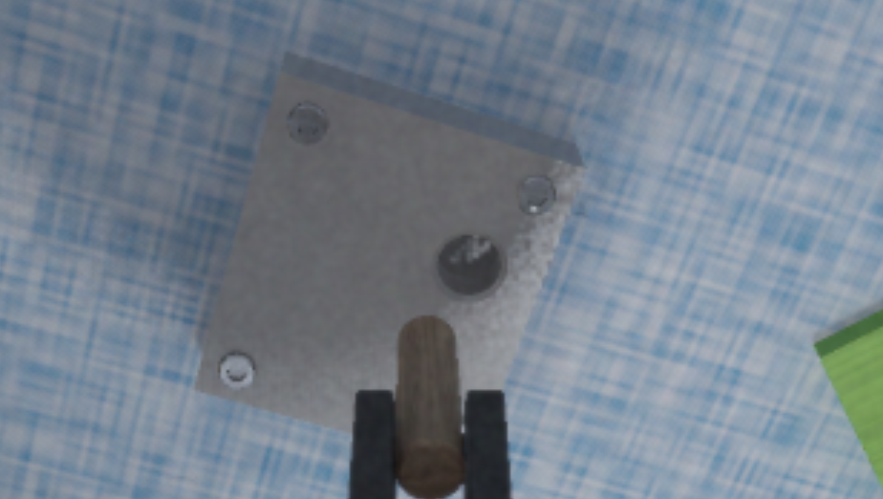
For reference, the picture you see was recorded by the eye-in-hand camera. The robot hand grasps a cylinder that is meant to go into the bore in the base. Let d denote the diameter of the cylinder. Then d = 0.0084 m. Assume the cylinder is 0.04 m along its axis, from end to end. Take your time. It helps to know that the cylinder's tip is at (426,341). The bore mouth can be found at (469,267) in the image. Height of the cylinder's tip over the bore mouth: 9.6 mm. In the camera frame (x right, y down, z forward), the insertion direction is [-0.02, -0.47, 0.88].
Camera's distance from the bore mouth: 20.8 cm
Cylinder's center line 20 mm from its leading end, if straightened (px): (429,403)
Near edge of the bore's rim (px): (467,236)
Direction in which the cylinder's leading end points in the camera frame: [-0.01, -0.46, 0.89]
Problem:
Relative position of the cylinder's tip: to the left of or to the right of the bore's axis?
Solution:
Left
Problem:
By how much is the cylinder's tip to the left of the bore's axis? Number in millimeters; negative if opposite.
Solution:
6.9
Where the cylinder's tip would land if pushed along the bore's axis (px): (425,315)
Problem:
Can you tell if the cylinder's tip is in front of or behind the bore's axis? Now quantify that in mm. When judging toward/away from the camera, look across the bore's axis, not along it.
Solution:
6.9 mm behind
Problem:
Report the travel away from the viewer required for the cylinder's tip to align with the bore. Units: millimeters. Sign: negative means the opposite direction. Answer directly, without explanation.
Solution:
-6.9
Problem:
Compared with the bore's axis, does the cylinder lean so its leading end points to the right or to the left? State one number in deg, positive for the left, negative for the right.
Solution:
0
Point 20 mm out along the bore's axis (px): (476,320)
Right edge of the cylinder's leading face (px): (451,339)
